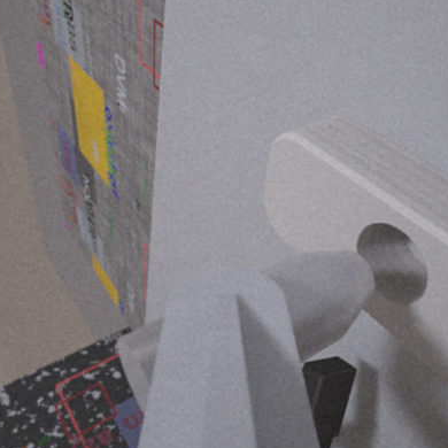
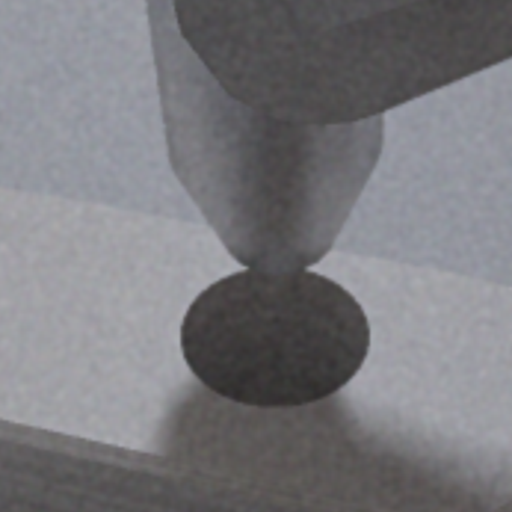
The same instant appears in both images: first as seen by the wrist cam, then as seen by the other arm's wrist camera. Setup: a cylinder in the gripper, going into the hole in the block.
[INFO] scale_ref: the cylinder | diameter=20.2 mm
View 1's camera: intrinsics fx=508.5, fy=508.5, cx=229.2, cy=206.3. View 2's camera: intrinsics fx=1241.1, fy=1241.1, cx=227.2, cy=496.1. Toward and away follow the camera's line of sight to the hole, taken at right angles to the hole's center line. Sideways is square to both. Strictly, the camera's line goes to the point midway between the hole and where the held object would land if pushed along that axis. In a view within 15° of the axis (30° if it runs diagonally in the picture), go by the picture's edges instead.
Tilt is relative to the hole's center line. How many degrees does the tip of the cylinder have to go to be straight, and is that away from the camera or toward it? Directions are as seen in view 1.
4°, away from the camera
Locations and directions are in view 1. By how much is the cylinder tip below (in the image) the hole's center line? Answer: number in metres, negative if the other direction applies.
-0.0017
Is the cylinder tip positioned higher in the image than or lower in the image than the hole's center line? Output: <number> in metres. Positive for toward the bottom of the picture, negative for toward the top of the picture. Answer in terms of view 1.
-0.0017
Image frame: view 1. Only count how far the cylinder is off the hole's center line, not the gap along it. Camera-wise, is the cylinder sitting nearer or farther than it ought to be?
nearer
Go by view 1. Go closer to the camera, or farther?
Farther.
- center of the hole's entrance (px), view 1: x=389, y=263
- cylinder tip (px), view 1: x=355, y=273
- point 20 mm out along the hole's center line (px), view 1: x=328, y=297
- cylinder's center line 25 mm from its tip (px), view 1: x=264, y=323
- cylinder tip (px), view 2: x=279, y=232
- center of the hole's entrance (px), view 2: x=274, y=333
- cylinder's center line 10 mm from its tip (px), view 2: x=275, y=157
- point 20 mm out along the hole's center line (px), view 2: x=275, y=190
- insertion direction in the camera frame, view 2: [0.03, 0.57, 0.82]
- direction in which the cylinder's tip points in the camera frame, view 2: [0.07, 0.54, 0.84]
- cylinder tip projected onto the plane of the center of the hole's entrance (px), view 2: x=278, y=315
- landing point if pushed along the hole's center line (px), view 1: x=391, y=254
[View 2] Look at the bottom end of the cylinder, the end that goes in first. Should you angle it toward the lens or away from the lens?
toward
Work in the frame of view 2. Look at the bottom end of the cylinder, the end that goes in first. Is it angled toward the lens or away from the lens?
away
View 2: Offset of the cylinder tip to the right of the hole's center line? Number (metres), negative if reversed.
+0.0004
